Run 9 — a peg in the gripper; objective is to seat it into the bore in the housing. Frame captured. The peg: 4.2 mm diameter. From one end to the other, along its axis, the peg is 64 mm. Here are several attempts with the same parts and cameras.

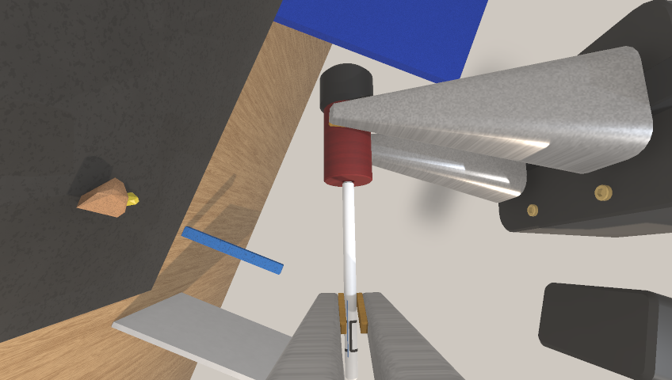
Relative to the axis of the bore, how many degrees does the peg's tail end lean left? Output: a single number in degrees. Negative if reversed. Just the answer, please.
0

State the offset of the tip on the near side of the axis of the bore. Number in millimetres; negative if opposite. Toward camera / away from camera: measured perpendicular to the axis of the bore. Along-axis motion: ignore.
0.0
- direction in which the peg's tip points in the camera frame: [-0.01, -0.97, 0.22]
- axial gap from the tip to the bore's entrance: 0.1 mm

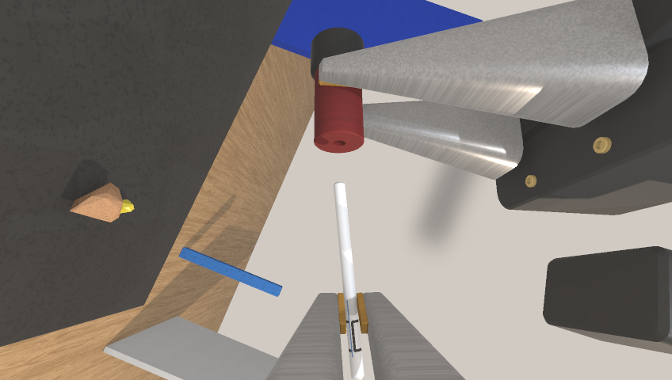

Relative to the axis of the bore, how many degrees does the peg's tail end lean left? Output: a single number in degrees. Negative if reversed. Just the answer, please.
-5

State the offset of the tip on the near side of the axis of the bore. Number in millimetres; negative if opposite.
-7.0
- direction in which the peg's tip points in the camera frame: [-0.09, -0.97, 0.22]
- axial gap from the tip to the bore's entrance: 12.0 mm

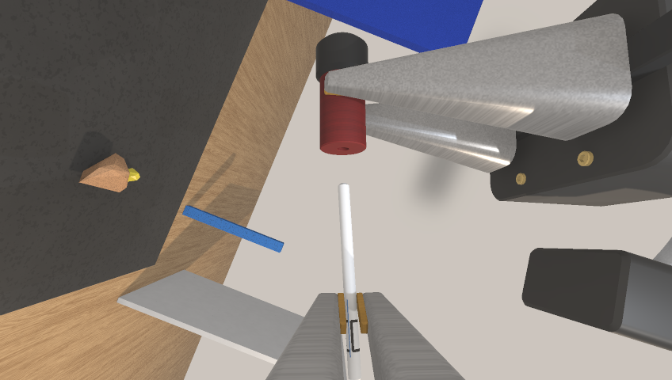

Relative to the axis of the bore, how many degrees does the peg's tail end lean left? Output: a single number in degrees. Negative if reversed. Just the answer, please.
-3

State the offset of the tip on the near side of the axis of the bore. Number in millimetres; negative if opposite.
-0.1
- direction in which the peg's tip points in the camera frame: [-0.05, -0.96, 0.29]
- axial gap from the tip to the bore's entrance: 13.2 mm

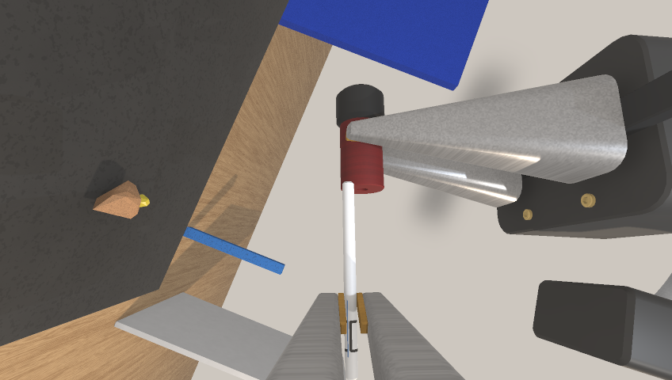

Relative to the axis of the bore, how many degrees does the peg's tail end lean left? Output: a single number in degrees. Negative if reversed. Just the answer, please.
0

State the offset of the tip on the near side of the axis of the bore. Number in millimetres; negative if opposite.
+14.6
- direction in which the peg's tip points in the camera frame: [-0.01, -0.97, 0.22]
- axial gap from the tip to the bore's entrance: 0.4 mm

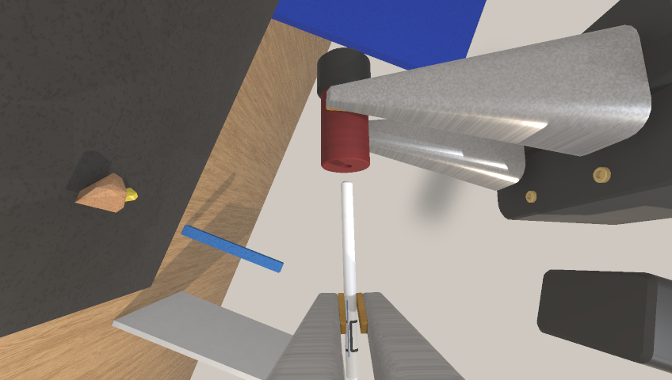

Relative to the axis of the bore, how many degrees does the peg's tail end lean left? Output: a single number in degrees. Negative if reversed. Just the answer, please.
-1

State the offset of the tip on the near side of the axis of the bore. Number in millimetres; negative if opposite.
-1.0
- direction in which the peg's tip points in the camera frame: [-0.02, -0.98, 0.21]
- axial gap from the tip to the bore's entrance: 5.3 mm

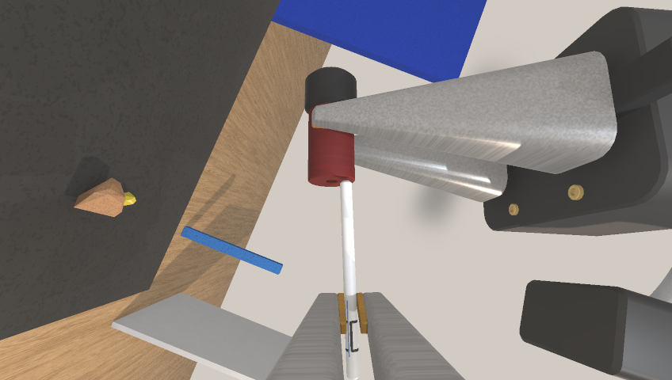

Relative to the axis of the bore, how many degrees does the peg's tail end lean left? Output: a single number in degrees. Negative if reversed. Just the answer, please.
-1

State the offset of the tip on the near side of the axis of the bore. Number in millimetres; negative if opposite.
+4.9
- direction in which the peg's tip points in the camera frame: [-0.03, -0.98, 0.18]
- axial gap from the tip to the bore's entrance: 1.2 mm
